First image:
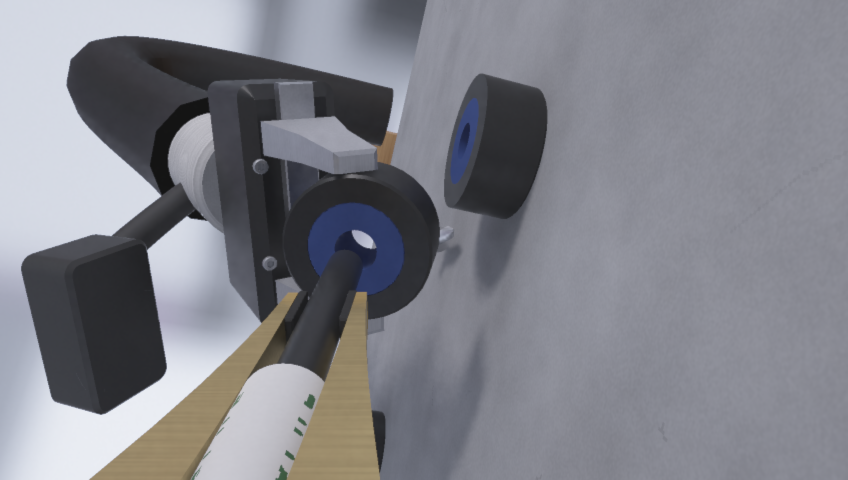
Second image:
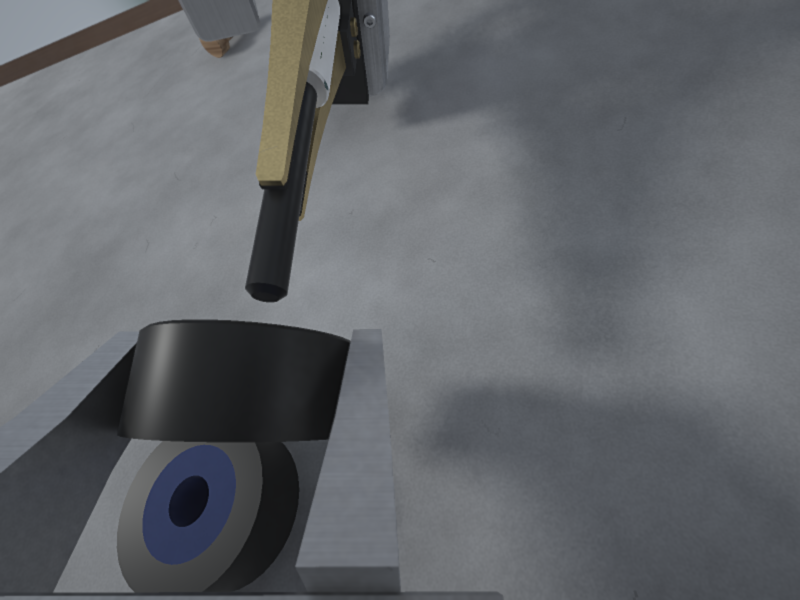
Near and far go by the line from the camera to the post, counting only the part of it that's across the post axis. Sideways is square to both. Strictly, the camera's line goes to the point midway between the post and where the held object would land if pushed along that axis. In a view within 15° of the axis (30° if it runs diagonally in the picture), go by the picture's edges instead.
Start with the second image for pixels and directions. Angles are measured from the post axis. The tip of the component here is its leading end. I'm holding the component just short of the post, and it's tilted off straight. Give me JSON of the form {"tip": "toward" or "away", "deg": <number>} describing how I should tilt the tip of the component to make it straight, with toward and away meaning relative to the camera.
{"tip": "away", "deg": 6}
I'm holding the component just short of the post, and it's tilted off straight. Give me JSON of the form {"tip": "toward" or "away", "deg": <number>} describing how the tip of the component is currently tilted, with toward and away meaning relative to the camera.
{"tip": "toward", "deg": 6}
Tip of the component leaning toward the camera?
Yes
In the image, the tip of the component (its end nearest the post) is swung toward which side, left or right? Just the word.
left
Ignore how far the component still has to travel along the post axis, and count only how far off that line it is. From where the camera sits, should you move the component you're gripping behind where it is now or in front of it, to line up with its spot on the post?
In front
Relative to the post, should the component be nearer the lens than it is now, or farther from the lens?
Nearer
